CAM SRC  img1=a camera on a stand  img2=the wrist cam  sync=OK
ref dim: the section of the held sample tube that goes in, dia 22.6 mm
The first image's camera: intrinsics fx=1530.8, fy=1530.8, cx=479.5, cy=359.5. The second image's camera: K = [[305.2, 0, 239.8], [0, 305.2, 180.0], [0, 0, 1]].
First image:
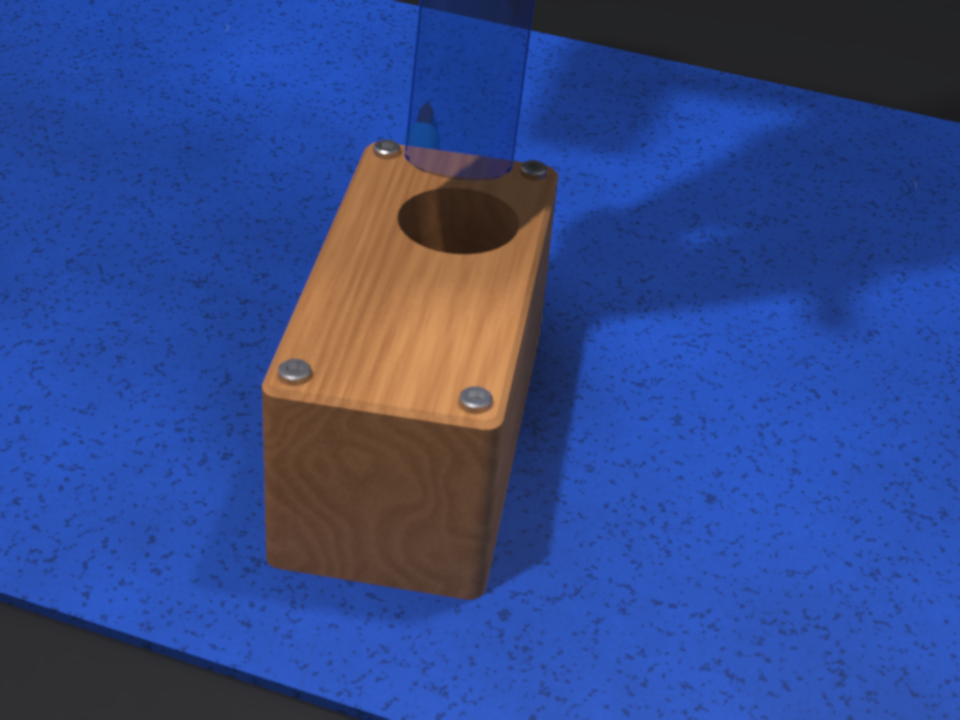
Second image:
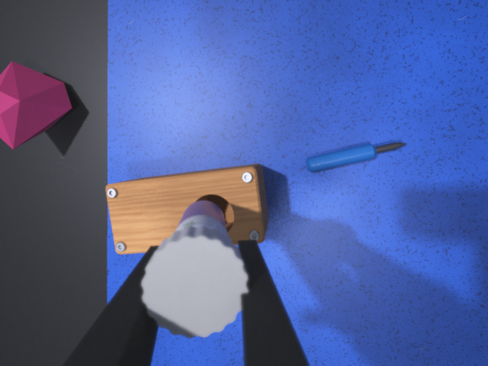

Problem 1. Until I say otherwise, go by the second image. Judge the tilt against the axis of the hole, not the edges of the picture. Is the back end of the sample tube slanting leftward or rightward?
It slants rightward.
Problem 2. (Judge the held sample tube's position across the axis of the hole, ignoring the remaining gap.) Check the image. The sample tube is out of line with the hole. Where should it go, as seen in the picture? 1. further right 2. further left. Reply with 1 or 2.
1
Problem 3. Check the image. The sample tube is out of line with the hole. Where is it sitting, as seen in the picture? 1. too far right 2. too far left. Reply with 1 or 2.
2
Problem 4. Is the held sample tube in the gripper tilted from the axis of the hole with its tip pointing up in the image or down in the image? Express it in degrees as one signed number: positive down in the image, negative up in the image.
1
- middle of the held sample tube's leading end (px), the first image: (458, 164)
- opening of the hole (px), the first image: (458, 220)
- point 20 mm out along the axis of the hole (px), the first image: (464, 137)
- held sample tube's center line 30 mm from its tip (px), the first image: (474, 20)
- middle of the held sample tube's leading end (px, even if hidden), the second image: (203, 220)
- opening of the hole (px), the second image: (212, 216)
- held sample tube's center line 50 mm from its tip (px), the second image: (200, 248)
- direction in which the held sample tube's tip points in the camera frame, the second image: [-0.09, -0.08, 0.99]
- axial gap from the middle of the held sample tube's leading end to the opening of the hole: 14.1 mm
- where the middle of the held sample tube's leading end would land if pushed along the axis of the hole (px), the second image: (209, 215)
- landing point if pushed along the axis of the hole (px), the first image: (454, 222)
